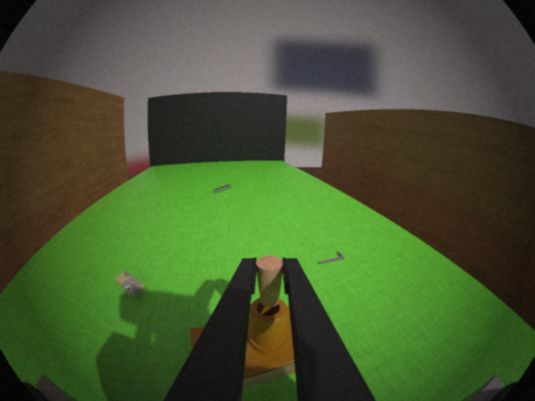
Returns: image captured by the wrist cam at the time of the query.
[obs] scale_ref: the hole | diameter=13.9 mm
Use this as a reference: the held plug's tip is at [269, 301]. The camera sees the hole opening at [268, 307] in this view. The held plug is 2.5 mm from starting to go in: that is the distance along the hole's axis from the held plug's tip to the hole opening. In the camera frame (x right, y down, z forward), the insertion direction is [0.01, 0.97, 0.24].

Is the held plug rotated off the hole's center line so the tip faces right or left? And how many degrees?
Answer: left, 1°
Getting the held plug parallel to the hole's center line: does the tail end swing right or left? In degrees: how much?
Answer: left, 1°
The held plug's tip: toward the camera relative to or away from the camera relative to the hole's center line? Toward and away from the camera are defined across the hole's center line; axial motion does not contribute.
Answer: away
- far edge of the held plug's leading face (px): [269, 295]
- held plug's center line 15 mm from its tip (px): [269, 282]
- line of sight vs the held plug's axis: 44°
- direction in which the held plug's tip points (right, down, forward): [0.00, 0.96, 0.27]
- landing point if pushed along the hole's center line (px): [269, 303]
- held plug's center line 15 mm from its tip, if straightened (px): [269, 282]
